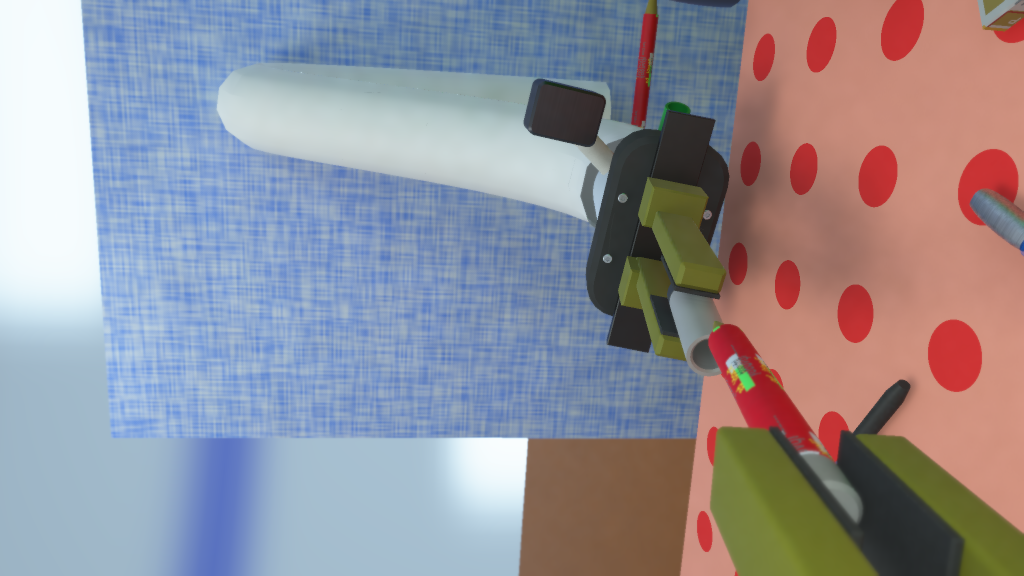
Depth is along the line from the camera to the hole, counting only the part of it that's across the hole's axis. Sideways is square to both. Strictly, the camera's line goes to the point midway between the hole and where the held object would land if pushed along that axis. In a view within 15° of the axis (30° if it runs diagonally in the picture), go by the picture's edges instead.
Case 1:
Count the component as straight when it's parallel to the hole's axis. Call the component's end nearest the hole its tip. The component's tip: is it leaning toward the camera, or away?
away
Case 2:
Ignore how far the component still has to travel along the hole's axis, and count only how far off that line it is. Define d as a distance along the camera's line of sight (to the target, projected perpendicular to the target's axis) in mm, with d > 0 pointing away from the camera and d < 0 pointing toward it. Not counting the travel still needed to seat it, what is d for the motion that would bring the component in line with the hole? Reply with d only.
12.5
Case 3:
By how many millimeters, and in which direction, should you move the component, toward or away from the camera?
12.5 mm away from the camera
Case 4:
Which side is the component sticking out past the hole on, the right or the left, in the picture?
right
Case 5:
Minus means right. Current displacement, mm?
-5.7 mm
